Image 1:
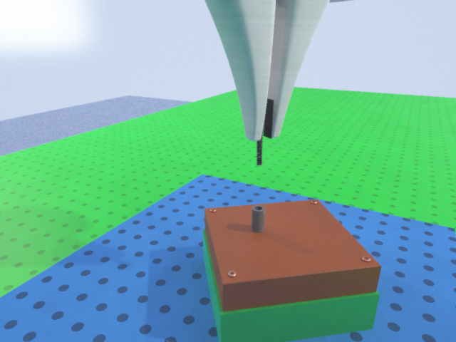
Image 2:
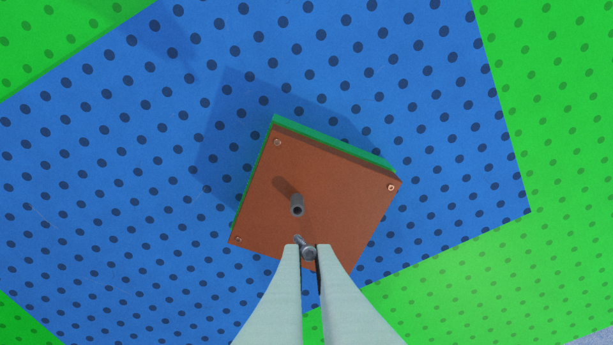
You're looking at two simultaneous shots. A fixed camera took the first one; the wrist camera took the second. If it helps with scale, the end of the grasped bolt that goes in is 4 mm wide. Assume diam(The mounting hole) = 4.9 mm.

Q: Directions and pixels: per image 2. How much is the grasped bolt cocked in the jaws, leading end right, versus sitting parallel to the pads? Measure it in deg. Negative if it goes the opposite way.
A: -11

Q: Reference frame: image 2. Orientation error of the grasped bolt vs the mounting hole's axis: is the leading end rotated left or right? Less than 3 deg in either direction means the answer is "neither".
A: Left

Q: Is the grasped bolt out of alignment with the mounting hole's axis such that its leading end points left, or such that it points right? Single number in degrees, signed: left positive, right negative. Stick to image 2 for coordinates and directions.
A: 12

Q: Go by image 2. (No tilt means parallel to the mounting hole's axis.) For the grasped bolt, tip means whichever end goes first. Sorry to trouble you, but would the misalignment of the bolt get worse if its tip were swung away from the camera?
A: Yes

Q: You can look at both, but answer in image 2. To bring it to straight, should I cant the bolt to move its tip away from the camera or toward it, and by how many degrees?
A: Tip toward the camera, 17°
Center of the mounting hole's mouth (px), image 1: (258, 208)
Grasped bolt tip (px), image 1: (259, 165)
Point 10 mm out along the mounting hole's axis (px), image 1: (259, 192)
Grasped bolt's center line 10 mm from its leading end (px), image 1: (259, 147)
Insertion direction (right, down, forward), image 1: [0.00, 0.93, 0.37]
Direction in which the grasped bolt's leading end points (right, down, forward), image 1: [-0.01, 1.00, 0.02]
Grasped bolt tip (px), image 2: (296, 238)
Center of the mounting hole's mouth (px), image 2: (297, 210)
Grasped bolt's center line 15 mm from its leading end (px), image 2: (304, 247)
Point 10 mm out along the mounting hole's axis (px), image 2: (297, 219)
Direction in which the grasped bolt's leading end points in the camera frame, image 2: [-0.24, -0.06, 0.97]
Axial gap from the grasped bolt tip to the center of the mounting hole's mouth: 27 mm
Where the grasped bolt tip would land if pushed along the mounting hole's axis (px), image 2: (296, 210)
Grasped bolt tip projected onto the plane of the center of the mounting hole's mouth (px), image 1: (257, 208)

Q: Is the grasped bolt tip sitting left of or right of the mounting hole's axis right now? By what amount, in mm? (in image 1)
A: 1 mm left

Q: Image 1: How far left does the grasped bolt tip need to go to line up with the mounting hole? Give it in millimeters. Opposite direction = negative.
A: -1
